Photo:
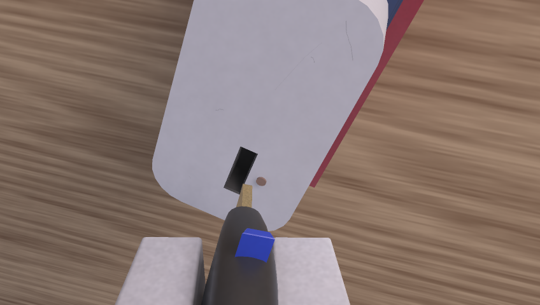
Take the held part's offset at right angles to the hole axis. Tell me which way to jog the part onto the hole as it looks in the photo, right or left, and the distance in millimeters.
Left, 3 millimeters
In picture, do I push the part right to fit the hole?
No
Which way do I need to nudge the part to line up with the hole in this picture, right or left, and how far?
Left, 3 mm
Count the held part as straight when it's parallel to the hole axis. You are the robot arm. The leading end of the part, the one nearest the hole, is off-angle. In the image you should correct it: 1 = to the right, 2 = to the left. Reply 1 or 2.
1
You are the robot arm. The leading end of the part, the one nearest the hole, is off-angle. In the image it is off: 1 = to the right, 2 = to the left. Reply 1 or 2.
2
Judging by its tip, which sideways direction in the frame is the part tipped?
Left
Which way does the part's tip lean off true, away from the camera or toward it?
Away
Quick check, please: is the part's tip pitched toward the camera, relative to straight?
No
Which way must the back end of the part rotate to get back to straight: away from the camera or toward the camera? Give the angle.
Away from the camera, 8°
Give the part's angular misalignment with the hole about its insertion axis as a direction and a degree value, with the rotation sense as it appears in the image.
anticlockwise 5 deg
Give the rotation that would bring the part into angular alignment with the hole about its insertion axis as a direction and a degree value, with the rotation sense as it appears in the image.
clockwise 5 deg
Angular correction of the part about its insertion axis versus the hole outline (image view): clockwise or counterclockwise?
clockwise
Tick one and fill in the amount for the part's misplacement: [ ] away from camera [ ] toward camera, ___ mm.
Toward camera, 4 mm
